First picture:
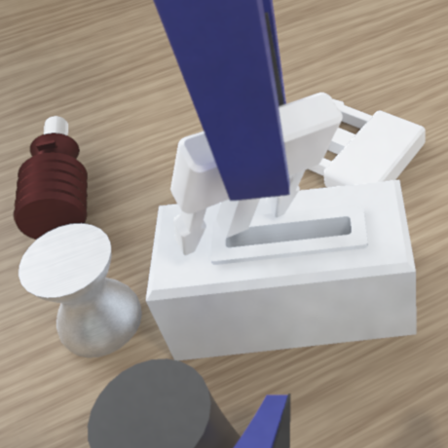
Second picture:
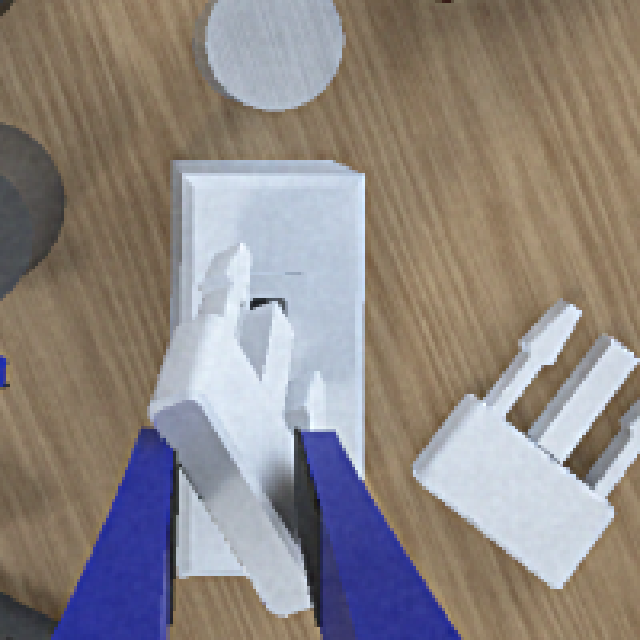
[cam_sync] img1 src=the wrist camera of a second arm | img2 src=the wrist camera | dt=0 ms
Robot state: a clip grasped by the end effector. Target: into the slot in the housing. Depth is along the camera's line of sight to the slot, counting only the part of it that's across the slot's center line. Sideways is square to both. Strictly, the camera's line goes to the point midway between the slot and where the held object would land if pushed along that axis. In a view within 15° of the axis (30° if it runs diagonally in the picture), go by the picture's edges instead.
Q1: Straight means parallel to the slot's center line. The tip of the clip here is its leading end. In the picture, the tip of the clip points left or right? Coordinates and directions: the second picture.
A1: right
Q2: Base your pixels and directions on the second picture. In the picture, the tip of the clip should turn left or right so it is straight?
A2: left
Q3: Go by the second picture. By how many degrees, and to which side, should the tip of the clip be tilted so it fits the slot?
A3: 21° to the left
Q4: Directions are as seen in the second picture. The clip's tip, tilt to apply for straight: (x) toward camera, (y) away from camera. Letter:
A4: y
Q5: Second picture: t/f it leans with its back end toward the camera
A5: false
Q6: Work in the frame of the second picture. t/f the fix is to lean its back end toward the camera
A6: true
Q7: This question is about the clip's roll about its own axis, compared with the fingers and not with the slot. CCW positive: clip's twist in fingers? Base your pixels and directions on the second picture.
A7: +29°
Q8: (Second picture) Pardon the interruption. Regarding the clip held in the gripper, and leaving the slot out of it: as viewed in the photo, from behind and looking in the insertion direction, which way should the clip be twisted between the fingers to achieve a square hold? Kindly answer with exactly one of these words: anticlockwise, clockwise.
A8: clockwise
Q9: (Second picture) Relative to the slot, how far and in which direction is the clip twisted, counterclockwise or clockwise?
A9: It's twisted 29° counterclockwise.
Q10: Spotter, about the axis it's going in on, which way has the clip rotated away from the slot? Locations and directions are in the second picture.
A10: Counterclockwise
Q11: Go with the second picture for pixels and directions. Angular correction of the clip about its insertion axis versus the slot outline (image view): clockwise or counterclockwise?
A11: clockwise
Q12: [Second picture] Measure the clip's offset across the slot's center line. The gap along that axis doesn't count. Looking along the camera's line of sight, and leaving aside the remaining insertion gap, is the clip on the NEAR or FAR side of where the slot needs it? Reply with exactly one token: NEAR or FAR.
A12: NEAR
